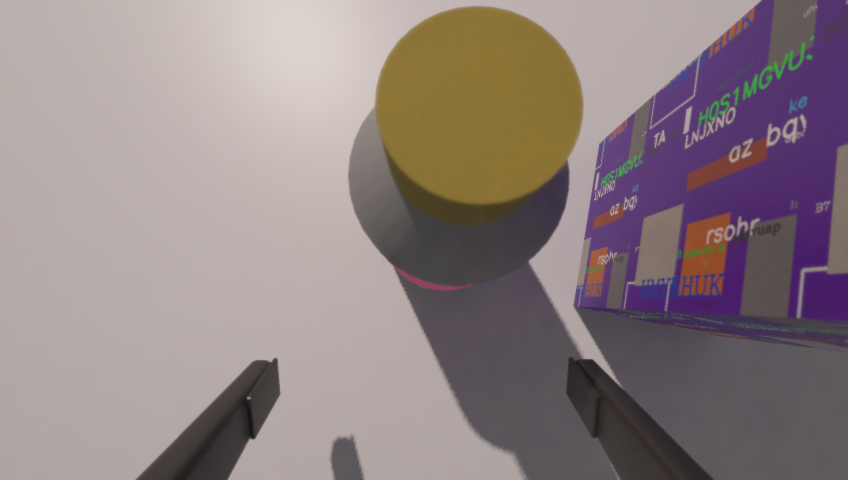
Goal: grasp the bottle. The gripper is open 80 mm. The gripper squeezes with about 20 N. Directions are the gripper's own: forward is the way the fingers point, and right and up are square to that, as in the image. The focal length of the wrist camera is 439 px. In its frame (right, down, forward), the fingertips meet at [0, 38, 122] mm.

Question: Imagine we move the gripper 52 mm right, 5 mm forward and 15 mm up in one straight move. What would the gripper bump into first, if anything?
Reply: The carton
